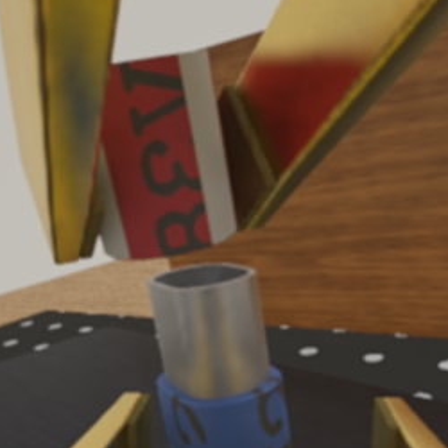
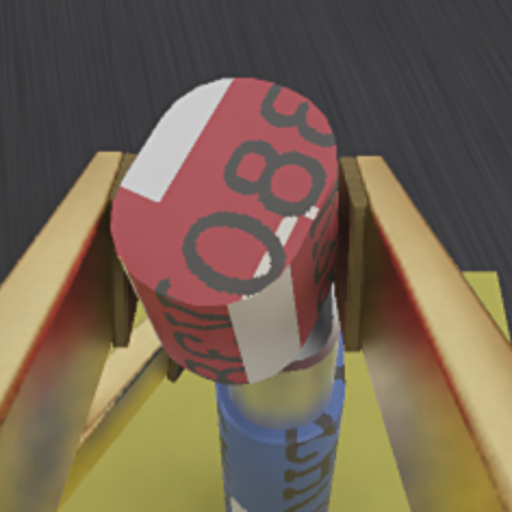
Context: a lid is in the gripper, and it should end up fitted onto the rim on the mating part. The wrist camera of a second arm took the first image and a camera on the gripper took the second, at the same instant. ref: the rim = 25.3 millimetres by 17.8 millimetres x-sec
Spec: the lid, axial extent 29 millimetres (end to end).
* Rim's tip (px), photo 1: (200, 275)
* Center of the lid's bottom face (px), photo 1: (172, 232)
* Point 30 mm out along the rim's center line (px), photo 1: (172, 115)
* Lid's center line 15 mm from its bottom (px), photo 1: (154, 148)
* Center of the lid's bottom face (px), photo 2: (246, 277)
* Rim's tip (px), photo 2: (281, 292)
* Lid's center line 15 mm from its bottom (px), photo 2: (236, 233)
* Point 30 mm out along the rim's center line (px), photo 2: (284, 179)
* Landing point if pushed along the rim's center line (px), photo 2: (247, 310)
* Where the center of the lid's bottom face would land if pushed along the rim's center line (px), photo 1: (181, 283)
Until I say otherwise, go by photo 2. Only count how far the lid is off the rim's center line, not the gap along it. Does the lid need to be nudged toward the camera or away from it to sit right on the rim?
Away from it
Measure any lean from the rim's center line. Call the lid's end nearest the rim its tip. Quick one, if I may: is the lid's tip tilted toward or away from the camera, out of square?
Away
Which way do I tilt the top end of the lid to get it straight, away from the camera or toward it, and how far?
Away from the camera, 7 degrees
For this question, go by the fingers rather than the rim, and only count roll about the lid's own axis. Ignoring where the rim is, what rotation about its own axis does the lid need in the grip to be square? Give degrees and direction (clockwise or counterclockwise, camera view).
26° counterclockwise
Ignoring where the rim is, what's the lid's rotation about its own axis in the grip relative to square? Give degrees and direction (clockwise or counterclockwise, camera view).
26° clockwise
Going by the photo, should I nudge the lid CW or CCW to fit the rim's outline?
Nudge it 27° CCW.
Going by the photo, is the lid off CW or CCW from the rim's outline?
It's off 27° CW.
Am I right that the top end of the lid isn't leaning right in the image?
Yes
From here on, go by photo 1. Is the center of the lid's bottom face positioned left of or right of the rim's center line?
Left
